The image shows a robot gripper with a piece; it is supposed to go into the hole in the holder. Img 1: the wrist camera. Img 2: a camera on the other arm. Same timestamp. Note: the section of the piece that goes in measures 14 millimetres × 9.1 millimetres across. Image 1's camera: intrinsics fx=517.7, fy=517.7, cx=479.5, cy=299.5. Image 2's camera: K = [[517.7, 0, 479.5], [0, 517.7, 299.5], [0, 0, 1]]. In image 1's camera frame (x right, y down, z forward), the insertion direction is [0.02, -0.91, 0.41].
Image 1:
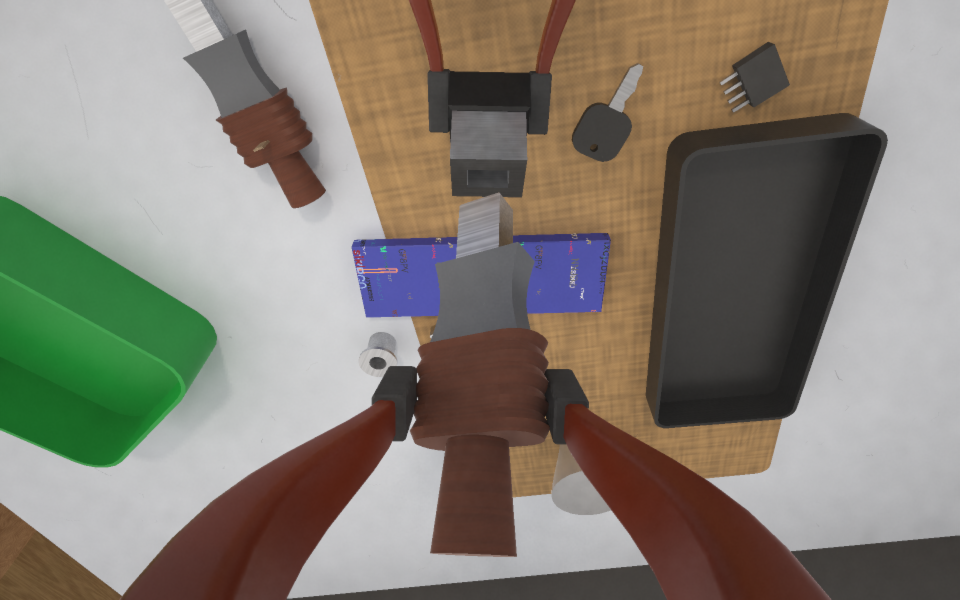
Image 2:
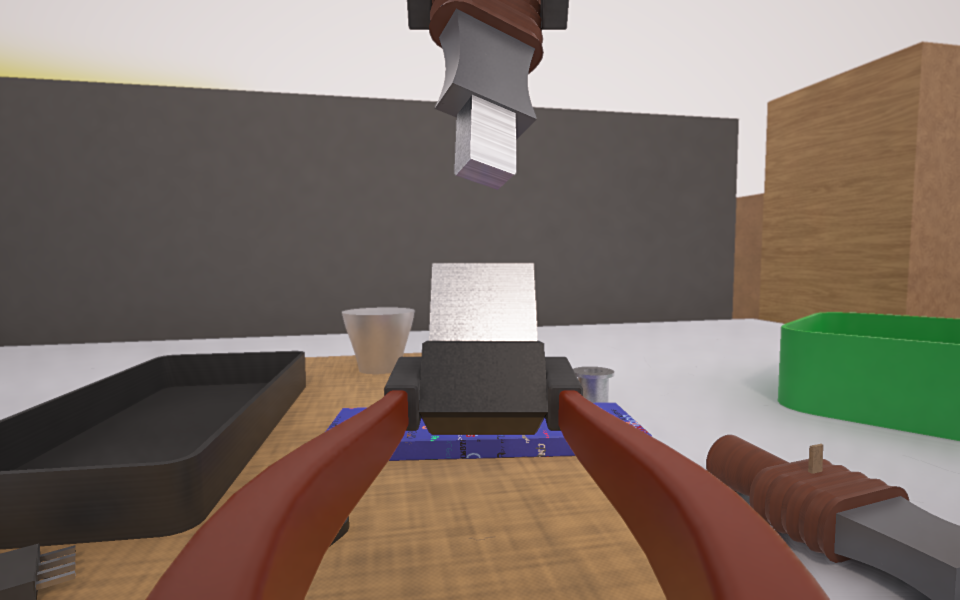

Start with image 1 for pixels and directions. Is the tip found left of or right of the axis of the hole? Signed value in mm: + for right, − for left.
-0.3

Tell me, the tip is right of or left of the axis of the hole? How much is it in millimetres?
left, 0.3 mm

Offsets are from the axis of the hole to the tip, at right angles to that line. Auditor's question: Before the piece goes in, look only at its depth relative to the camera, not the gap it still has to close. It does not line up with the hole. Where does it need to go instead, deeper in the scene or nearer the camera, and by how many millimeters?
Deeper in the scene, 17.3 mm

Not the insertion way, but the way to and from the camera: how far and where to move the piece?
17.3 mm farther from the camera

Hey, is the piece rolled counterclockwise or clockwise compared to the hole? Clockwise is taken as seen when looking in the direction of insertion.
counterclockwise

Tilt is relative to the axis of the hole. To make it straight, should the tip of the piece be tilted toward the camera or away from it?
The tip should be tilted 3.3° toward the camera.

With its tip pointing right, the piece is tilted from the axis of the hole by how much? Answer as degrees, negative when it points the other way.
1.1

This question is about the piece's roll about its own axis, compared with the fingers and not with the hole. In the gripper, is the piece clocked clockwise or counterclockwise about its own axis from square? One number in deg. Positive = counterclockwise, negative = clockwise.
29.5
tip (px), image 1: [486, 206]
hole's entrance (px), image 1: [487, 179]
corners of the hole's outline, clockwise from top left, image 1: [466, 169], [509, 170], [507, 188], [467, 187]
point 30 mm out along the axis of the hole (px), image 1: [486, 251]
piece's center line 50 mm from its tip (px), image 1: [480, 356]
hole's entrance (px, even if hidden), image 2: [482, 282]
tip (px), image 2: [485, 174]
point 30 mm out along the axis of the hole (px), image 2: [482, 194]
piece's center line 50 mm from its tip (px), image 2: [487, 36]
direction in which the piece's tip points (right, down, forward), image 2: [-0.02, 0.93, -0.36]
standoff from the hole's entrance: 23.7 mm
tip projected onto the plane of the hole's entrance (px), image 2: [485, 251]
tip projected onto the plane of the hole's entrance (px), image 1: [487, 146]
